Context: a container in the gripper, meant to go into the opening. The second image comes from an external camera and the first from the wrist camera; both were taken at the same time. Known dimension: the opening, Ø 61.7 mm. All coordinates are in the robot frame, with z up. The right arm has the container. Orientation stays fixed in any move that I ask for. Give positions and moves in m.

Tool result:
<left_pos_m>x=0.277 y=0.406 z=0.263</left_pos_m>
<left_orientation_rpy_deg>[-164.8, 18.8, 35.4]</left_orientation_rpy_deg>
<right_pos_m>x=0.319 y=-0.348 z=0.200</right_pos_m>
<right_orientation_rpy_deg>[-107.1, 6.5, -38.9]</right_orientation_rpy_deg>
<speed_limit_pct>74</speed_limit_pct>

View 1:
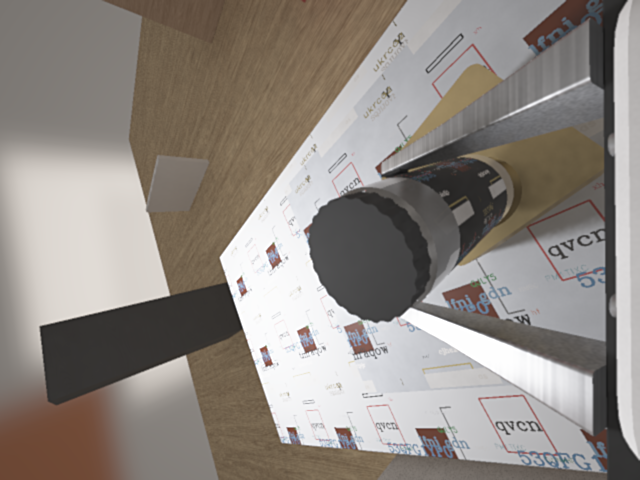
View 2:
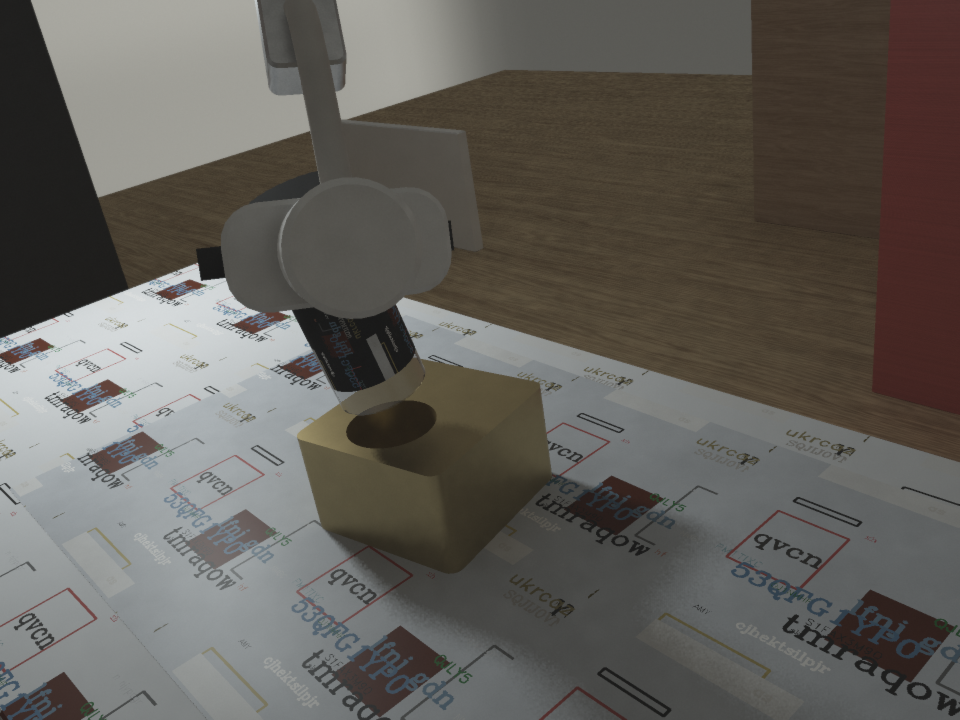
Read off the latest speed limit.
74%
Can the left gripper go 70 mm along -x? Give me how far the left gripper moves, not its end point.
x=-0.070 y=0.000 z=0.000
